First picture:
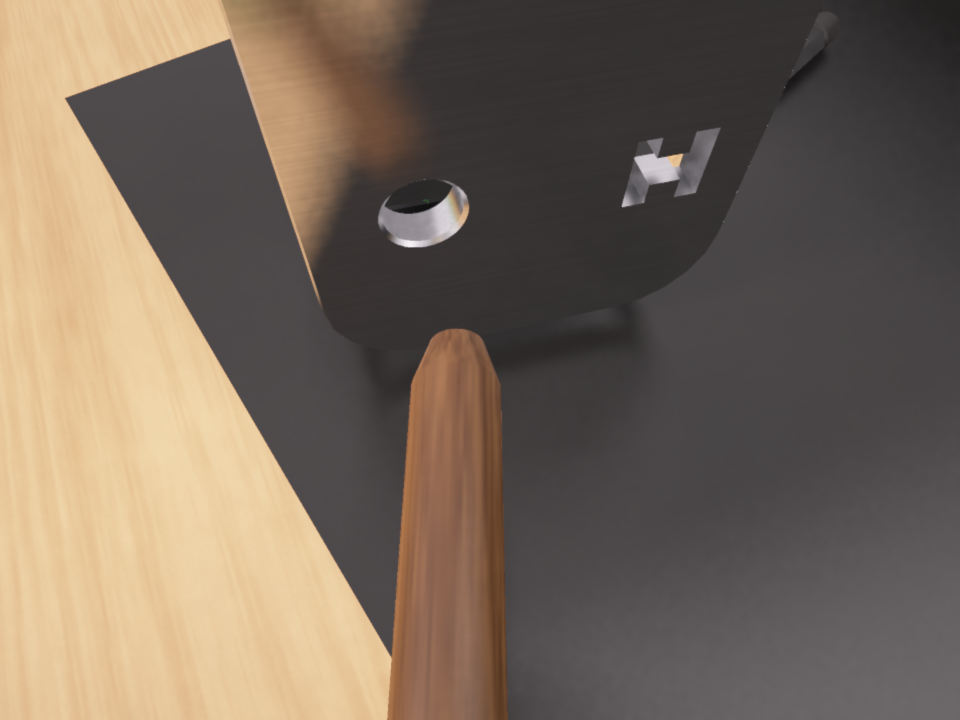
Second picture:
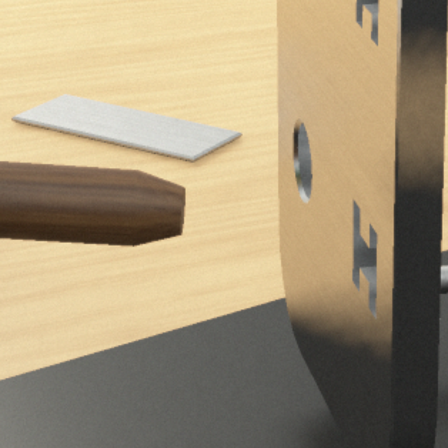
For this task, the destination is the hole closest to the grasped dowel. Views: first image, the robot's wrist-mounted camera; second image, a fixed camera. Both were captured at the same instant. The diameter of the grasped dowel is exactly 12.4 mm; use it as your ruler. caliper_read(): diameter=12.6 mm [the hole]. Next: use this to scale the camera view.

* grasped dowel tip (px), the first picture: (457, 345)
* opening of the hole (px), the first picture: (424, 215)
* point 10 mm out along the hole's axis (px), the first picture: (439, 264)
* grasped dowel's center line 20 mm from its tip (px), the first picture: (453, 472)
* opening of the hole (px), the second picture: (302, 161)
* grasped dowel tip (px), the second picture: (183, 211)
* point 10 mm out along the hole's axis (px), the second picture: (241, 166)
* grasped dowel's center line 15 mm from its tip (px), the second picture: (87, 205)
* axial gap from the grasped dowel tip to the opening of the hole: 19.6 mm
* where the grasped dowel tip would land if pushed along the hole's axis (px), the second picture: (302, 200)
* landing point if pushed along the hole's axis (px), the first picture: (427, 245)
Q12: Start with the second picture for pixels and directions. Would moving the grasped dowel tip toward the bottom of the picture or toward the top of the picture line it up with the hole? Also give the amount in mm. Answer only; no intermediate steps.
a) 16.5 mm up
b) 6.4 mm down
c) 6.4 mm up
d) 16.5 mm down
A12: c
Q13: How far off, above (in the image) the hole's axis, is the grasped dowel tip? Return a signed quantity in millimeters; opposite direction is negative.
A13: -6.4
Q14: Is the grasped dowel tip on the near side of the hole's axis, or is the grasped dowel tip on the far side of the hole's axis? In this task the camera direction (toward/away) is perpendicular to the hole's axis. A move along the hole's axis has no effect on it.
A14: far side
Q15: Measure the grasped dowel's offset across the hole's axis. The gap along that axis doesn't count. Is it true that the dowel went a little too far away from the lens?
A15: Yes
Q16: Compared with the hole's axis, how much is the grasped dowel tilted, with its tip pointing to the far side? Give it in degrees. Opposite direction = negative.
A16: -12.6
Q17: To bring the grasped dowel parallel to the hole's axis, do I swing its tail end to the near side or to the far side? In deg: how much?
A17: 12.6° to the near side
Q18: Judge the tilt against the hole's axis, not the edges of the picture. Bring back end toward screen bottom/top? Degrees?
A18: Toward screen bottom, 8.8°
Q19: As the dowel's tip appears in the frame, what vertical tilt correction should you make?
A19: Tip tilted up
